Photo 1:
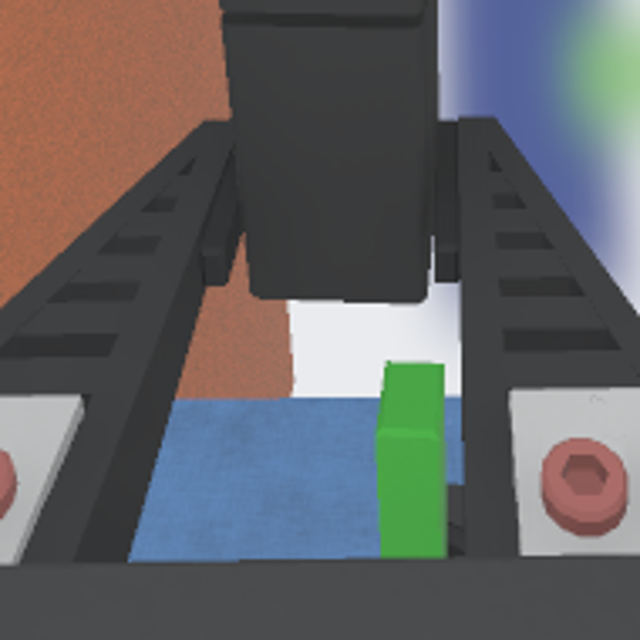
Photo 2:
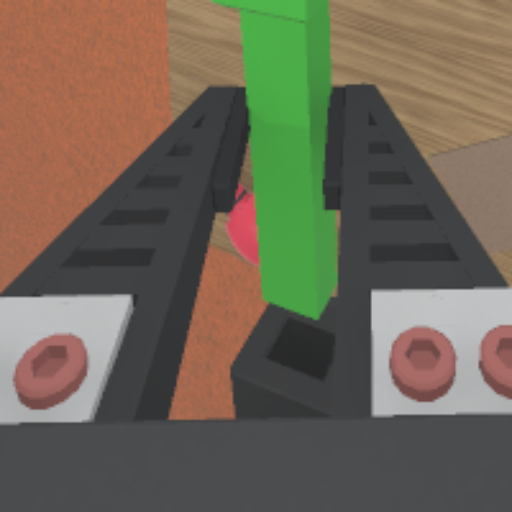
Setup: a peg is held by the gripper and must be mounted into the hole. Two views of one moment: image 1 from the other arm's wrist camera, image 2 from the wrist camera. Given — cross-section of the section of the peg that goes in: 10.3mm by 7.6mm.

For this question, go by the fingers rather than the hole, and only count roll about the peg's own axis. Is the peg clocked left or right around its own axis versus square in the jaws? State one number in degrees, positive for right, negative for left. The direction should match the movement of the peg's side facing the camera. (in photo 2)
-23
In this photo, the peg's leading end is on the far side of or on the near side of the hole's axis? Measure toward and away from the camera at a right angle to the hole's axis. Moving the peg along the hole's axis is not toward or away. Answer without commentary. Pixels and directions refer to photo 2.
Near side
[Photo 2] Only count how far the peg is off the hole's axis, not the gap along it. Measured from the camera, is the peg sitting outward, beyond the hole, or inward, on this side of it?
Inward
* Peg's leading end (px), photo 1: (411, 394)
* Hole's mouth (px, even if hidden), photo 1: (352, 229)
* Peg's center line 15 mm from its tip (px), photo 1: (413, 478)
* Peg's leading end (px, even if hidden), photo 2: (300, 294)
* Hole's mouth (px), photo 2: (304, 345)
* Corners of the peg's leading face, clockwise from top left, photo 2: (286, 271), (332, 287), (316, 318), (268, 300)
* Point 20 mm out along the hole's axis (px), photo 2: (300, 265)
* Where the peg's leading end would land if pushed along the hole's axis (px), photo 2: (305, 385)
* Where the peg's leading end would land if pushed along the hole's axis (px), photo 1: (407, 254)
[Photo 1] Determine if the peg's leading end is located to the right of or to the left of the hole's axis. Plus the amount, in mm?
6 mm right
